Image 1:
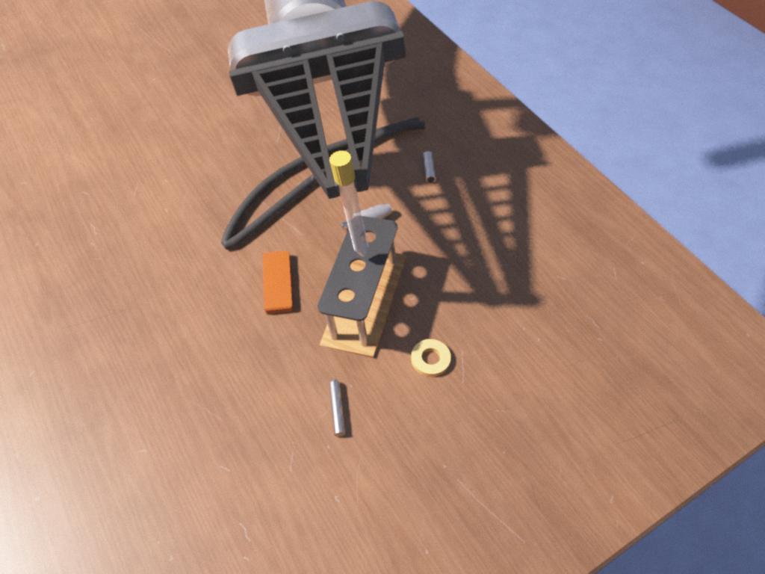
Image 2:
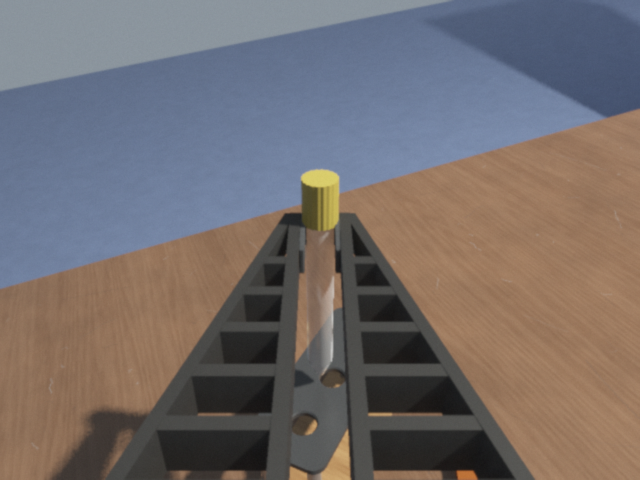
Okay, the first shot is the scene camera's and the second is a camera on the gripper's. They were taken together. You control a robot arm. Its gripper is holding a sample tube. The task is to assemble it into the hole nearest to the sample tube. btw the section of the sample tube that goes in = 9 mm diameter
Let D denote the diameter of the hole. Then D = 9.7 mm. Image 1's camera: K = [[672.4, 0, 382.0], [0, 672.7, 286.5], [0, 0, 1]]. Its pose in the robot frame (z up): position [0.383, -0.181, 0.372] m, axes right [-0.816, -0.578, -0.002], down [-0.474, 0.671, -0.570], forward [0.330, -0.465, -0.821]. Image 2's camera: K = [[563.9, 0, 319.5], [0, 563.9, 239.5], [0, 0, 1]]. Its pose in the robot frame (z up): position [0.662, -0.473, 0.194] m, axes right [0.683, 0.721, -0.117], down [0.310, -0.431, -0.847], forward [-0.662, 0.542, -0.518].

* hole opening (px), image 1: [357, 264]
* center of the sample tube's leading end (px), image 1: [363, 255]
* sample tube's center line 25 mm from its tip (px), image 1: [356, 228]
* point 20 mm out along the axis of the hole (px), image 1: [354, 243]
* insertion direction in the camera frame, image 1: [0.08, 0.59, 0.81]
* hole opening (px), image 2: [332, 377]
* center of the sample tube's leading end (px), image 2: [320, 373]
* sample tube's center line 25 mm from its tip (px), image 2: [320, 323]
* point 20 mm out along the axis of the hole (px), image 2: [330, 338]
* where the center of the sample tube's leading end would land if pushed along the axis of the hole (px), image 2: [320, 382]
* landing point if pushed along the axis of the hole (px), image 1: [363, 259]
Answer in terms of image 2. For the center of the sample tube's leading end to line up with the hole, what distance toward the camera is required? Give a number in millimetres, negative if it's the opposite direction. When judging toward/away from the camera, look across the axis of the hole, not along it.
-2
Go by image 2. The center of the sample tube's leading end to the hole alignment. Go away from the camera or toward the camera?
away
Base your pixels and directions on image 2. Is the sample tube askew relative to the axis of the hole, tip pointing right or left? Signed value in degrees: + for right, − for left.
-3
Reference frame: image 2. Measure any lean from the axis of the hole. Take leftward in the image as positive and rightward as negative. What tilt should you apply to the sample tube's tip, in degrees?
-3°
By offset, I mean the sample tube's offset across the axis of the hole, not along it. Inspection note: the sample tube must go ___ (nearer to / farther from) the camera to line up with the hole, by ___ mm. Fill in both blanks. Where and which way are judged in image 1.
Nearer to, 3 mm
